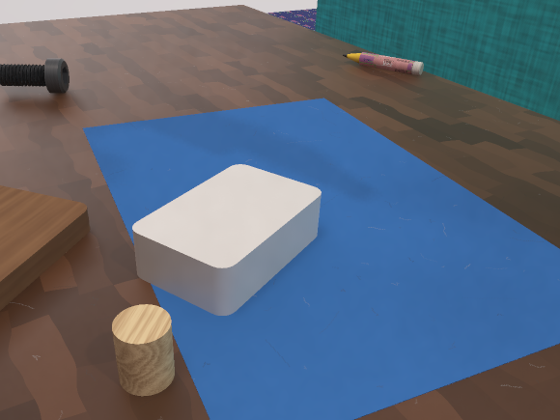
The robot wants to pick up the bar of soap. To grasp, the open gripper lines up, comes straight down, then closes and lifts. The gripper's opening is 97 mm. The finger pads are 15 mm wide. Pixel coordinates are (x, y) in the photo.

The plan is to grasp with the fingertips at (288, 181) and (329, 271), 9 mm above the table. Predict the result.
It slips out as the fingers close.
